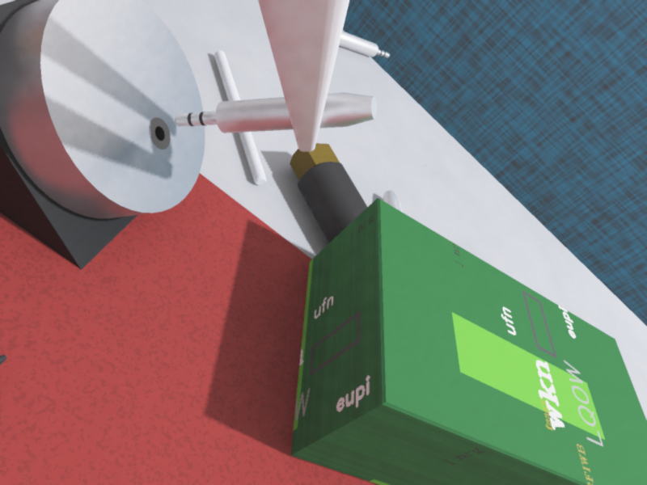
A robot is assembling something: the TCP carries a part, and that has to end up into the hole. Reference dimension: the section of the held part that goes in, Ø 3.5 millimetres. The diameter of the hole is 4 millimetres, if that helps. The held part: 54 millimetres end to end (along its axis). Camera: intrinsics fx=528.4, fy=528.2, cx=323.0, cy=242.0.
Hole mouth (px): [159, 133]
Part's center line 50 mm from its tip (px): [358, 108]
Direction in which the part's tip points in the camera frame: [-0.94, -0.02, 0.34]
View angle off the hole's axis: 52°
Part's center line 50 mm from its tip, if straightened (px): [353, 83]
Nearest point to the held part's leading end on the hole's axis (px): [177, 129]
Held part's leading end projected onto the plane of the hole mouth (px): [159, 124]

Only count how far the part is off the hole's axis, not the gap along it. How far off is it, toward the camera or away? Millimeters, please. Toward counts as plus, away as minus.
-1 mm

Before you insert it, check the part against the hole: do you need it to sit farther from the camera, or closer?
Closer

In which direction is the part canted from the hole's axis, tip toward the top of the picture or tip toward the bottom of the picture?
Up

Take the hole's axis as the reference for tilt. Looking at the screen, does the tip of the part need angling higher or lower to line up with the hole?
Lower
